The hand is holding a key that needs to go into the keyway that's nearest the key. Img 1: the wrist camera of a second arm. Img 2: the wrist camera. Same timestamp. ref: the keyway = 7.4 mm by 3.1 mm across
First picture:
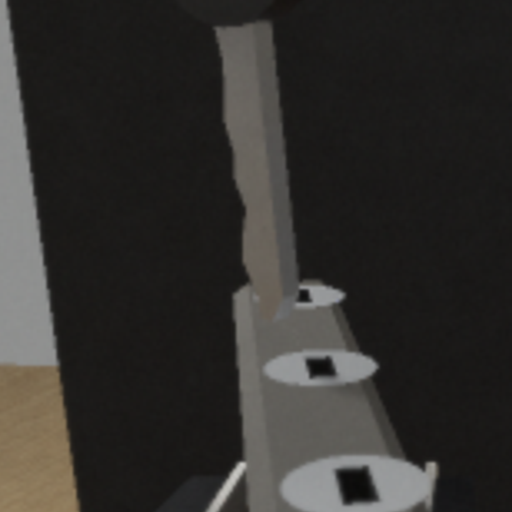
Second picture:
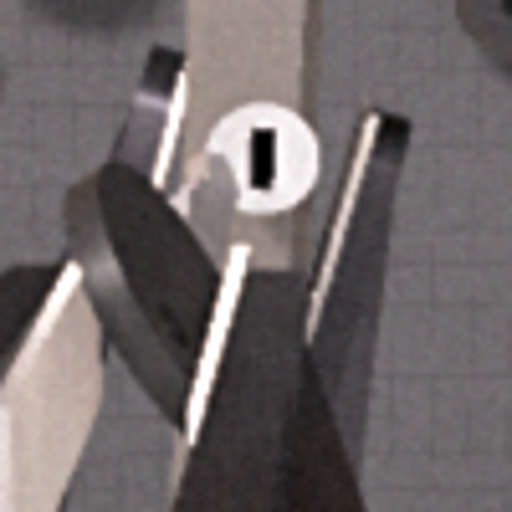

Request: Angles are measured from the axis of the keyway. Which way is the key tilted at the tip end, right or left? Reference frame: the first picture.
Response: Right

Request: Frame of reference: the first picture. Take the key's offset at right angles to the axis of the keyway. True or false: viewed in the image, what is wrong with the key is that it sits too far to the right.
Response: False
